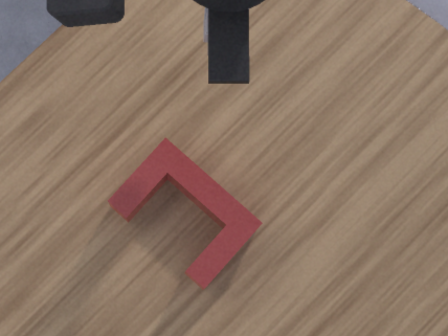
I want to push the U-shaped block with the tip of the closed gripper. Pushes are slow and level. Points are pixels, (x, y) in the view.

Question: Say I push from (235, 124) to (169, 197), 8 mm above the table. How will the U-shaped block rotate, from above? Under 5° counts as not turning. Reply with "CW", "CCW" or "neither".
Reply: CCW
